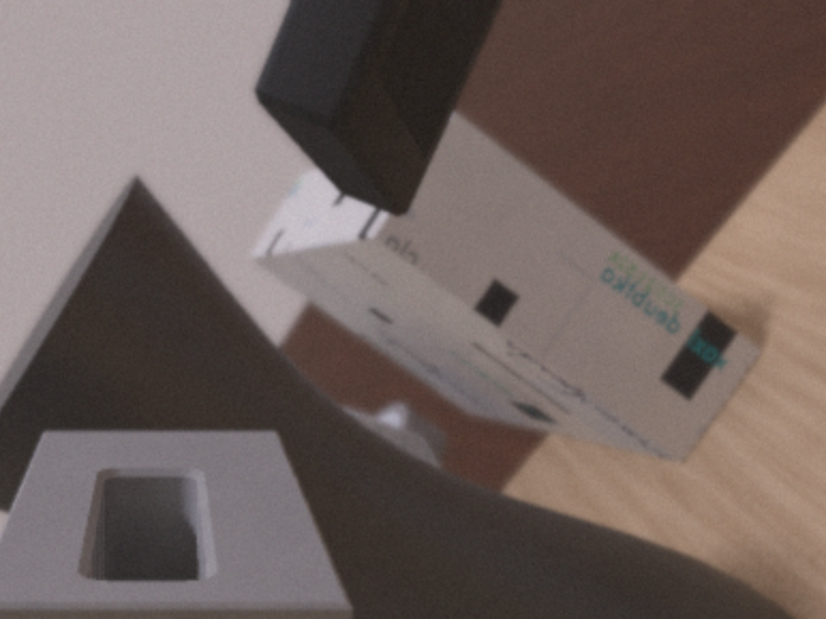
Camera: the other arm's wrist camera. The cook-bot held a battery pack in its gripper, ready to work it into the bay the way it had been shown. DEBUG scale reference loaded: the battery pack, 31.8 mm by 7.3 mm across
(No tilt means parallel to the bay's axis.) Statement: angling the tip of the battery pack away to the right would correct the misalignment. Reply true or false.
true

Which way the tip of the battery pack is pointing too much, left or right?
It points too much to the left.

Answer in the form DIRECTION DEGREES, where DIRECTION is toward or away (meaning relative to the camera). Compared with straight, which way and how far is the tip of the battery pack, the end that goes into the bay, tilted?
toward 6.9

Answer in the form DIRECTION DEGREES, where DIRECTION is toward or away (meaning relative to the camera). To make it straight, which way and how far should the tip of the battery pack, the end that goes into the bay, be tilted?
away 6.9

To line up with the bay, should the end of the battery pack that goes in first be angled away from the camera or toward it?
away

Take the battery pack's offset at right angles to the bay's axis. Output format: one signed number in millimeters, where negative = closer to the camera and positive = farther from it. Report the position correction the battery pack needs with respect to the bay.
-11

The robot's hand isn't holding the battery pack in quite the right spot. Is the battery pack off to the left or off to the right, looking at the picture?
It's off to the right.
